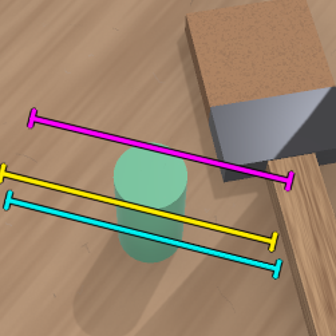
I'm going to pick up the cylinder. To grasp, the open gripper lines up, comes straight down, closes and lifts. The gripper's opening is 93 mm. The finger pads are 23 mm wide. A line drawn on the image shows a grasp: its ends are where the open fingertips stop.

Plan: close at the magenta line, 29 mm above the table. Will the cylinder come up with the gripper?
No.
